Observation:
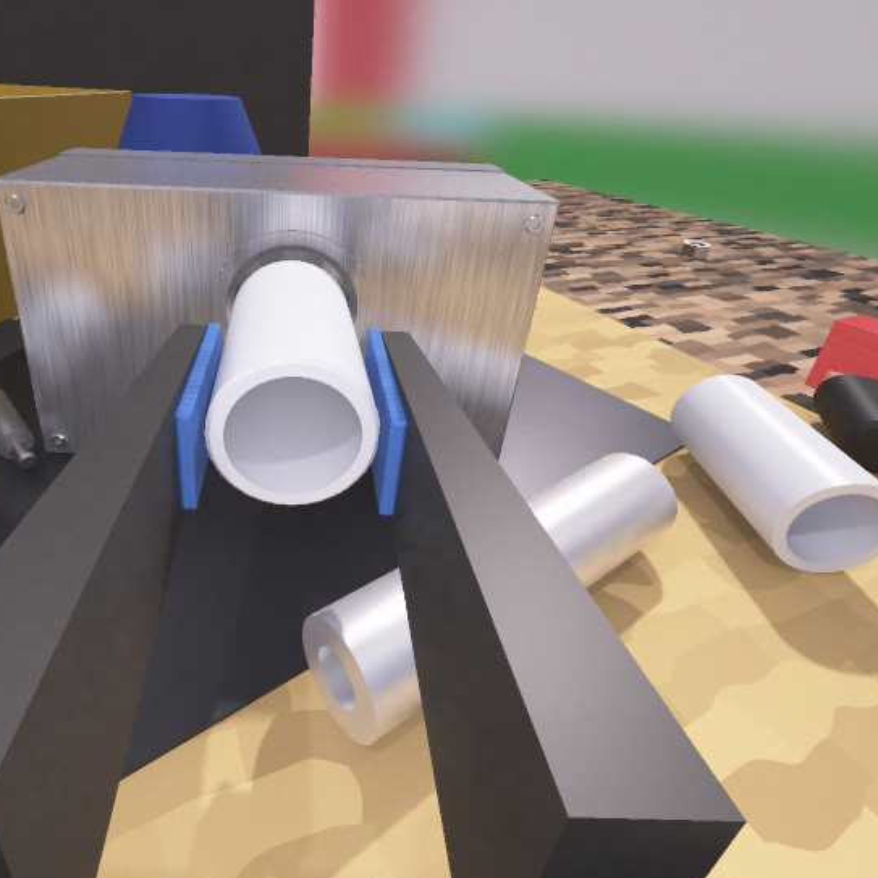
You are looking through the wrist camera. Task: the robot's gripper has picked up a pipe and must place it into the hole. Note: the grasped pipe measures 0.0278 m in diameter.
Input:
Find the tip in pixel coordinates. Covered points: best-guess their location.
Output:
(290, 316)
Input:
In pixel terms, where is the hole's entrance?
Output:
(291, 309)
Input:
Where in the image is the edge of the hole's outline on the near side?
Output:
(294, 252)
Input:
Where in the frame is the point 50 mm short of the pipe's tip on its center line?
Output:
(292, 429)
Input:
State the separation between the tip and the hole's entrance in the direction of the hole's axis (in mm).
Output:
11.4 mm
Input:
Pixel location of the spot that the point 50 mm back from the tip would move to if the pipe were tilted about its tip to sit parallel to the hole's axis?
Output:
(284, 437)
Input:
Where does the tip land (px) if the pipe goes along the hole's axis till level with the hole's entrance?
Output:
(291, 299)
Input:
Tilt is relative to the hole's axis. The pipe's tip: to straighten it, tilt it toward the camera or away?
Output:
Toward, by 2°.
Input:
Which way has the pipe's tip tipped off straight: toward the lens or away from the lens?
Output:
Away from the lens, by 2°.
